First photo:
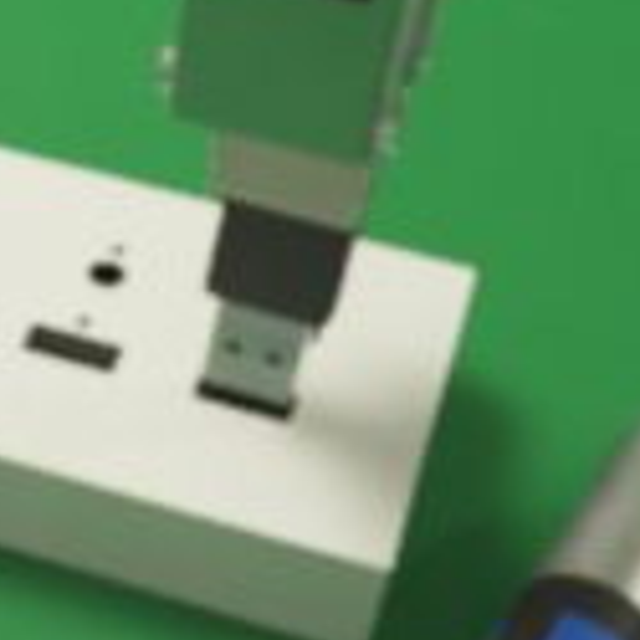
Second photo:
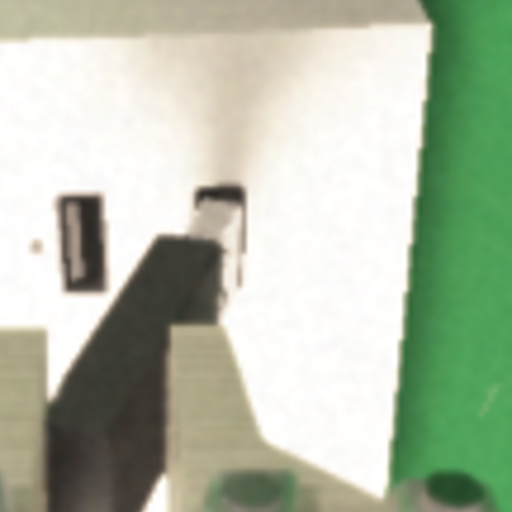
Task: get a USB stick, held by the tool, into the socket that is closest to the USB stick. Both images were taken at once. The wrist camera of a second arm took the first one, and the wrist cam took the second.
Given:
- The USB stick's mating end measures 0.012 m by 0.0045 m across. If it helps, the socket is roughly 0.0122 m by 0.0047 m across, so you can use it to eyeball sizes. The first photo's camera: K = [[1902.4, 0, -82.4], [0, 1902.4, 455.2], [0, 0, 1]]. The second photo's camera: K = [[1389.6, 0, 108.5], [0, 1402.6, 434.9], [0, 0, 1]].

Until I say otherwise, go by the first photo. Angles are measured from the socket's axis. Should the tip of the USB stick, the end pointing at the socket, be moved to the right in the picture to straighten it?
Yes
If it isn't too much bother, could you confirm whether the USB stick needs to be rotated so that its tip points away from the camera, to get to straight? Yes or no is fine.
Yes
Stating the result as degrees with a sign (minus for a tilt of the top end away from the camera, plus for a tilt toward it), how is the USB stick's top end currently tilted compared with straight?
-20°
